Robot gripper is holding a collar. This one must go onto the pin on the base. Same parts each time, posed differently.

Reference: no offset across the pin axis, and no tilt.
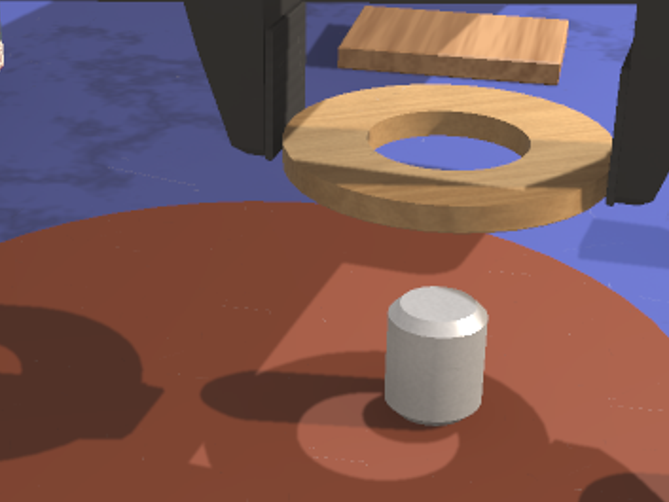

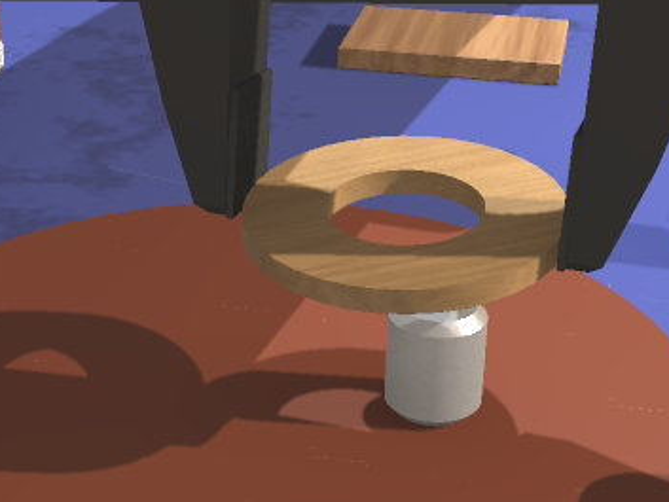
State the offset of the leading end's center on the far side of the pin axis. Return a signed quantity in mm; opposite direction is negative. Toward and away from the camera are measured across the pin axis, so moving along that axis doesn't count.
-1
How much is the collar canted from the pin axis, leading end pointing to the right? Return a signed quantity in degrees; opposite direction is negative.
2
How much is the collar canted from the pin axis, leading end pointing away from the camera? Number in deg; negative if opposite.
4
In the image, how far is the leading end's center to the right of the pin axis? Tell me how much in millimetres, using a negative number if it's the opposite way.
-6
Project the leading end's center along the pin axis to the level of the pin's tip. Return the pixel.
(401, 304)

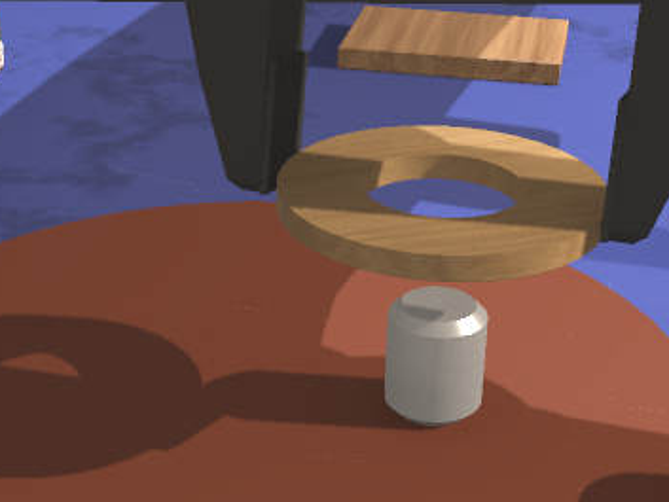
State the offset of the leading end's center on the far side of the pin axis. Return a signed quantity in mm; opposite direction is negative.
-3
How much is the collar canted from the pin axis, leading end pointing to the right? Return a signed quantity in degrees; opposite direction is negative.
0
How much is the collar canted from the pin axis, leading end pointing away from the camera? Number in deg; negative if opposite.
0
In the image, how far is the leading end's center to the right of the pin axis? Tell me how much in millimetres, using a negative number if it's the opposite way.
-1
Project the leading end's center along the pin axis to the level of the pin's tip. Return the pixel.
(434, 311)

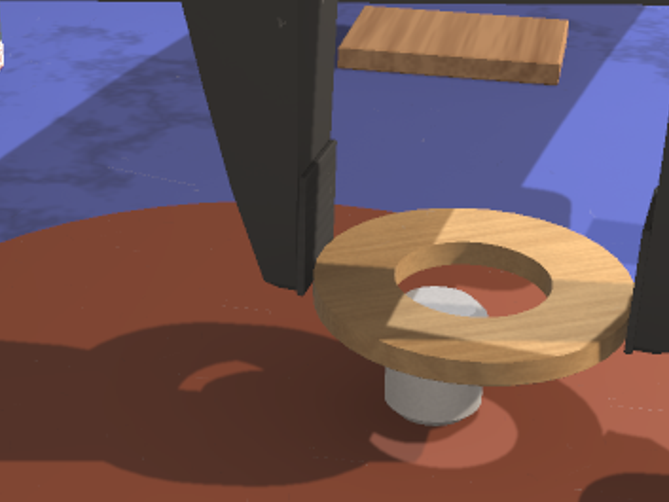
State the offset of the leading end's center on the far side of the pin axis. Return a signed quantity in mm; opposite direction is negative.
-1
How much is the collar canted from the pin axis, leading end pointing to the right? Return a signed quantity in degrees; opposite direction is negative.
-1
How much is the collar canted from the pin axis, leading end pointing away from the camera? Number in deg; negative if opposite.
2
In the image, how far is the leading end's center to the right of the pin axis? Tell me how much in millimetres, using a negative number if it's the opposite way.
6
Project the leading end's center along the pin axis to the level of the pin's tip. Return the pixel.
(470, 308)

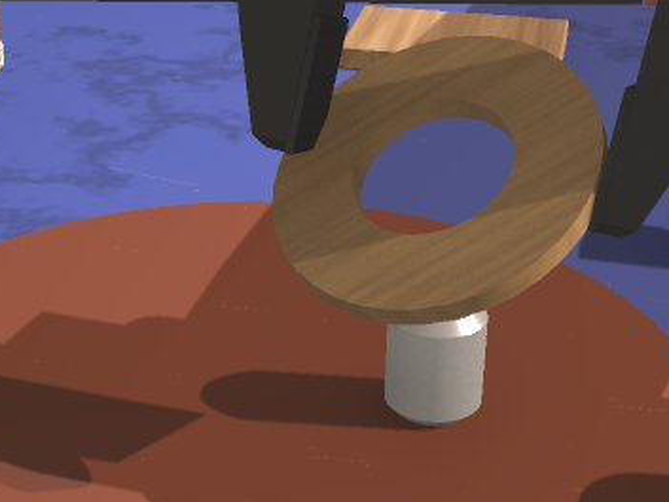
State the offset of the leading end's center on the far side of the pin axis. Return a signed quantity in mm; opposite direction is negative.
-7
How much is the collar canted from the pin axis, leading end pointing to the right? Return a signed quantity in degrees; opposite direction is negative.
18
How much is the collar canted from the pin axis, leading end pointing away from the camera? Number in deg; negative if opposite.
29
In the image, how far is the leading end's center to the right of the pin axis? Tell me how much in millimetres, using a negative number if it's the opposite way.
-1
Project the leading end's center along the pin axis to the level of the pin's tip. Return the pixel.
(431, 323)

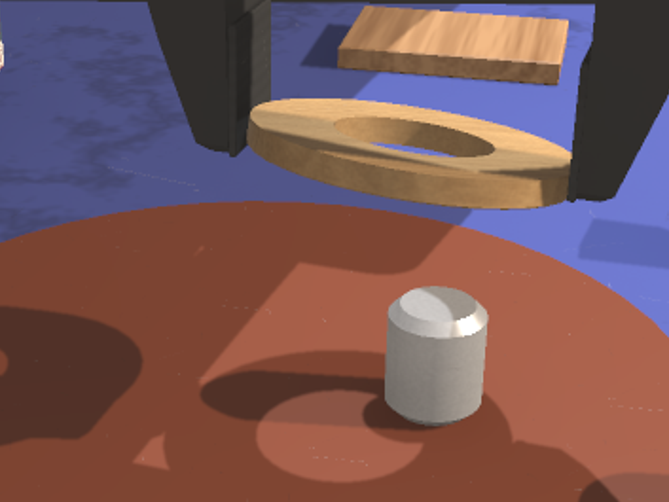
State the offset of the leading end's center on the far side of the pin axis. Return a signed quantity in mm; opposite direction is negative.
-1
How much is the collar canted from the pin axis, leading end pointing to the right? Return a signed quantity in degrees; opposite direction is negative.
-7
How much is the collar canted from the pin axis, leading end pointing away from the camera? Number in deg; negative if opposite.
-10
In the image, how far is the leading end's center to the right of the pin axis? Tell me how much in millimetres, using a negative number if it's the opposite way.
-6
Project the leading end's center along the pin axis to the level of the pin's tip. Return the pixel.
(402, 303)

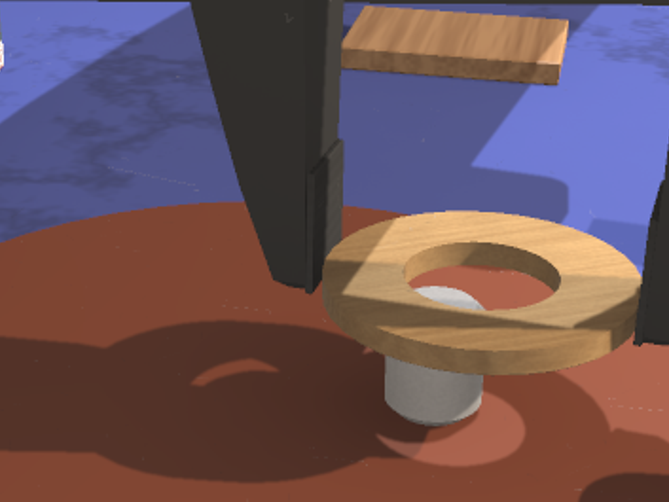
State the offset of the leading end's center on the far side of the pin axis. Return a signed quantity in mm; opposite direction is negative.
0
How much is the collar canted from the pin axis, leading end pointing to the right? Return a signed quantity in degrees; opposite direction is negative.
0
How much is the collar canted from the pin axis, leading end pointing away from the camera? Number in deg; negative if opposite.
-1
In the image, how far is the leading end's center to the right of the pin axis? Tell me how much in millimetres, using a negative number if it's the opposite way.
7
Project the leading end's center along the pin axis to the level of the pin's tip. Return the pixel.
(479, 306)

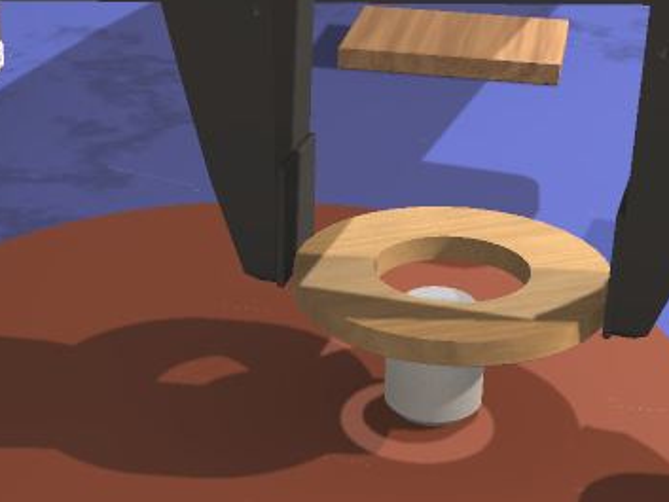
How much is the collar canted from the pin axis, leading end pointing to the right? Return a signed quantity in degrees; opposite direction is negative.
0
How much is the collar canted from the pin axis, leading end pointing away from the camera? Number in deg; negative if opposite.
-1
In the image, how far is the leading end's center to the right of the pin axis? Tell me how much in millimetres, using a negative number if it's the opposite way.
2
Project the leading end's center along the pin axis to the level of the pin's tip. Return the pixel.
(449, 304)
